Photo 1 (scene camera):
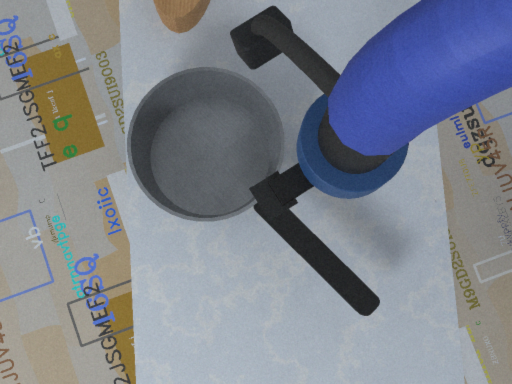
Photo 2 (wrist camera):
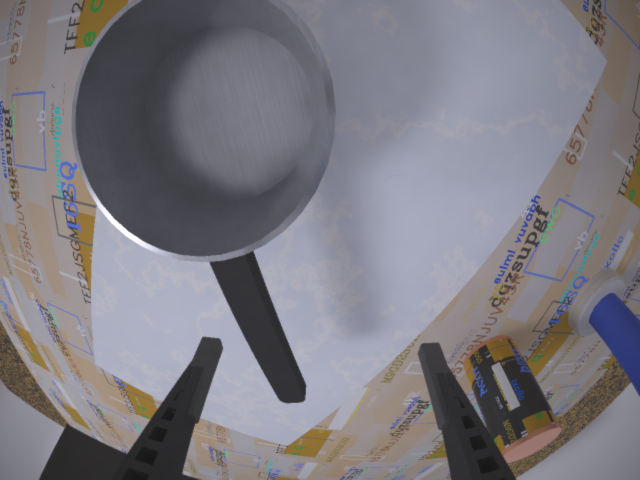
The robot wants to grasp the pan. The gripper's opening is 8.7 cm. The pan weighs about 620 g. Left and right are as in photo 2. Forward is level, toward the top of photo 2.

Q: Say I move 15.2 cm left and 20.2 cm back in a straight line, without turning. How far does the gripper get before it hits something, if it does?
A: All the way
